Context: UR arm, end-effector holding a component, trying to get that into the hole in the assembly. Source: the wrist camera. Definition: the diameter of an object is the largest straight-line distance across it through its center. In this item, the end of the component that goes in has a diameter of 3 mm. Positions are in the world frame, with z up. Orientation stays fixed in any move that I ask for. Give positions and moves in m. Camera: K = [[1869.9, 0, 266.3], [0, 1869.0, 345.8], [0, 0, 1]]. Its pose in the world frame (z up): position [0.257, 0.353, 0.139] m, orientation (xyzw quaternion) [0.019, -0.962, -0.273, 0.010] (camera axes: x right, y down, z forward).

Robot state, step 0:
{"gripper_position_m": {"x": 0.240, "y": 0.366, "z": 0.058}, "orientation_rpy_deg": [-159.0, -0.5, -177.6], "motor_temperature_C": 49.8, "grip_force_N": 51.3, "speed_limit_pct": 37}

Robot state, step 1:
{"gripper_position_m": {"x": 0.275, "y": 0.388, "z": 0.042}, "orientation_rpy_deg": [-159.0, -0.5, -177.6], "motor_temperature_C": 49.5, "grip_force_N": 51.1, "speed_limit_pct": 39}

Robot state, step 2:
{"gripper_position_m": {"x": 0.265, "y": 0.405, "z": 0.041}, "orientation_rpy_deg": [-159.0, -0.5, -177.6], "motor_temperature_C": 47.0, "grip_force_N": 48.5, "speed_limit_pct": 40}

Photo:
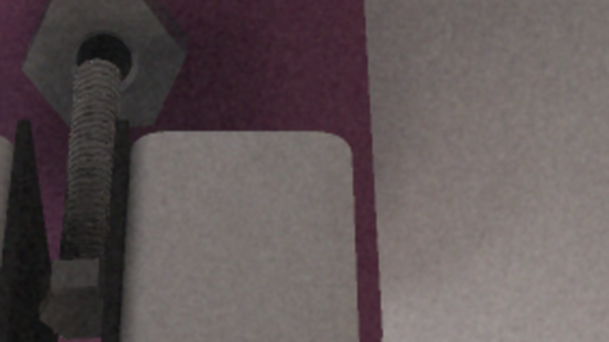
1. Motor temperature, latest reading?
47.0 C

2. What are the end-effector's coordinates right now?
{"x": 0.265, "y": 0.405, "z": 0.041}

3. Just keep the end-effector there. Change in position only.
{"x": 0.000, "y": 0.000, "z": 0.000}

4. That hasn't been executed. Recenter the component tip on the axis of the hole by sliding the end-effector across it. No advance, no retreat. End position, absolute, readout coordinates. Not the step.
{"x": 0.265, "y": 0.405, "z": 0.041}
